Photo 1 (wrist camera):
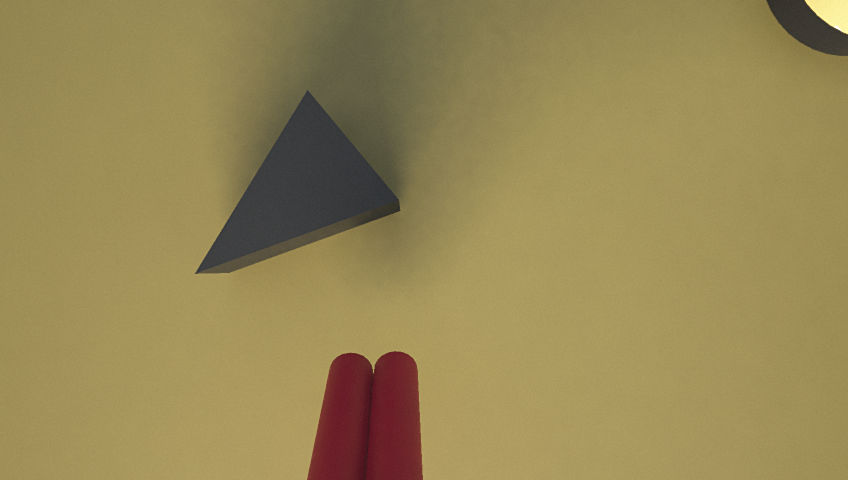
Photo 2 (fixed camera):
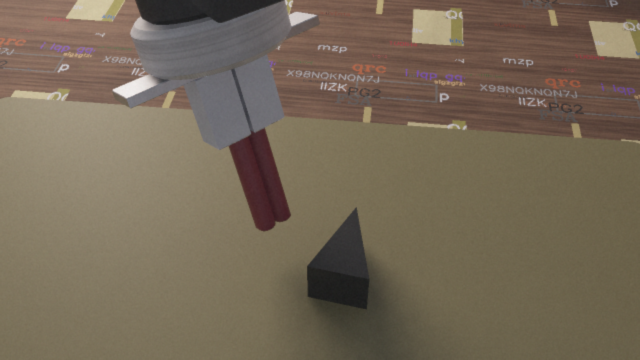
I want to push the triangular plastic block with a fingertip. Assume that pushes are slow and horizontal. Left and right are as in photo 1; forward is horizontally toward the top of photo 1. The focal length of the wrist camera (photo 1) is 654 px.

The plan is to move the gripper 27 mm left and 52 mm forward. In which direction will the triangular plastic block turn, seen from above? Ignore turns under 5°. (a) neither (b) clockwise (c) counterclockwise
b
